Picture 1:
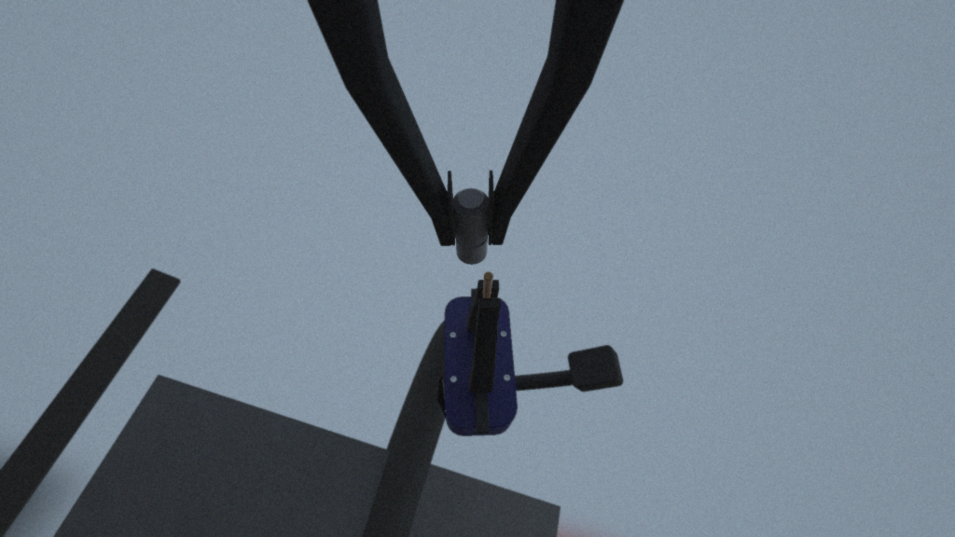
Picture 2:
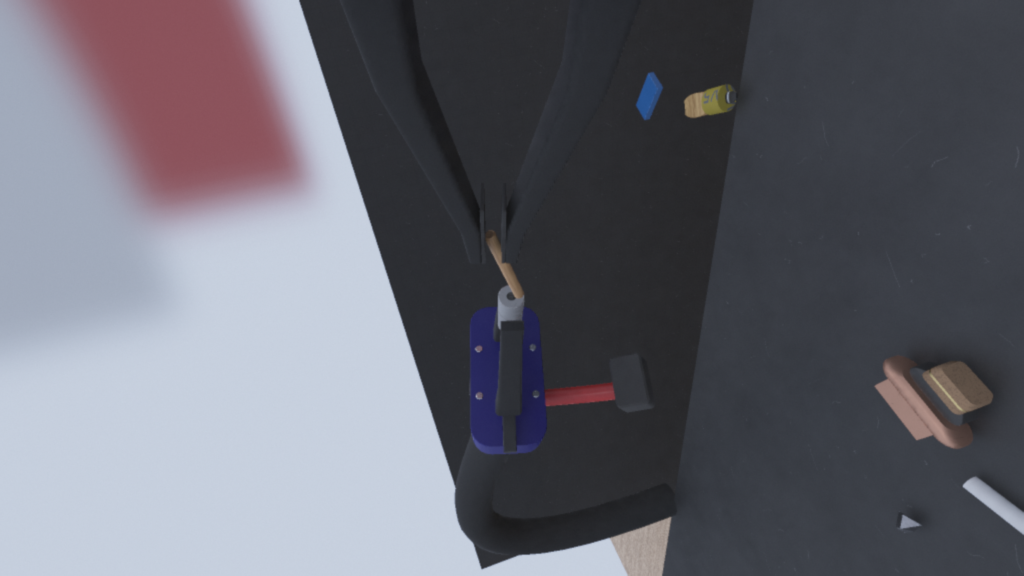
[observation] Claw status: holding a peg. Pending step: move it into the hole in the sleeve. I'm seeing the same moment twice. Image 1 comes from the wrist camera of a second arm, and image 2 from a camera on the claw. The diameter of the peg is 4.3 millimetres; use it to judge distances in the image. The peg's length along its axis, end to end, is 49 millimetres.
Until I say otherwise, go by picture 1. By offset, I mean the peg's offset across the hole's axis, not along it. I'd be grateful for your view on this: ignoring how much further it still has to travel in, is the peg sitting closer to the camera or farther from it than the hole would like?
closer

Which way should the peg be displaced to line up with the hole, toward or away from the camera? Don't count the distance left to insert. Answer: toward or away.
away

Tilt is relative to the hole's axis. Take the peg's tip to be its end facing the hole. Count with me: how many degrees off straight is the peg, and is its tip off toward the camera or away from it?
15 degrees, toward the camera.

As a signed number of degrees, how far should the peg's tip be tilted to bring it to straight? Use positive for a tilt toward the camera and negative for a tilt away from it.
-15°

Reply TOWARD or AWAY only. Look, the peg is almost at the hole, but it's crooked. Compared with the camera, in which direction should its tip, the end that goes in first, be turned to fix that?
AWAY

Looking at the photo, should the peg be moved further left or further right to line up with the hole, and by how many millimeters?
Further left, 7.4 mm

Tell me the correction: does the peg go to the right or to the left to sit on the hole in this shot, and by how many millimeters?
To the left, 7.4 millimeters
